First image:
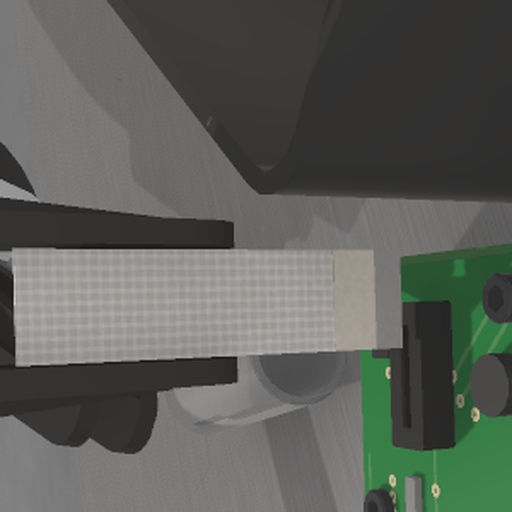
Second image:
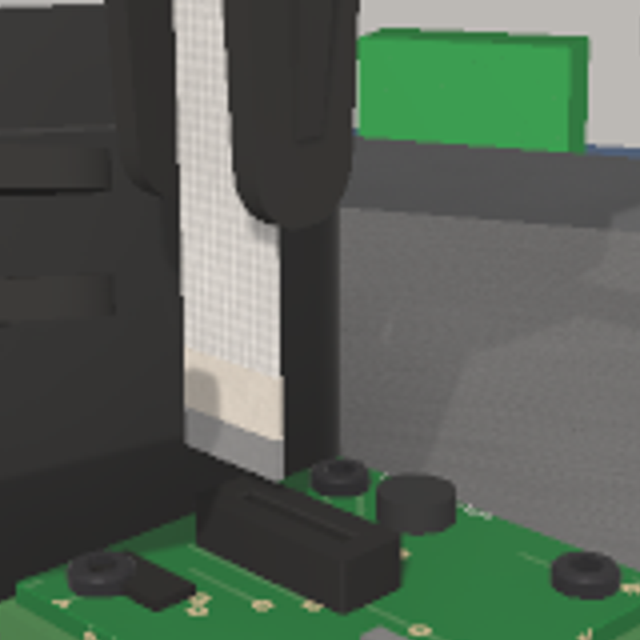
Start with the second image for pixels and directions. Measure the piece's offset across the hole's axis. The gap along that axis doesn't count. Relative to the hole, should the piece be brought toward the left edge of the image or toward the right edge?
It should be brought toward the right edge.
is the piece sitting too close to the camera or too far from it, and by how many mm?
too far from the camera, 8.6 mm
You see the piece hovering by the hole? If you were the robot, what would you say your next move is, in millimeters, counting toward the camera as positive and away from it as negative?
+8.6 mm
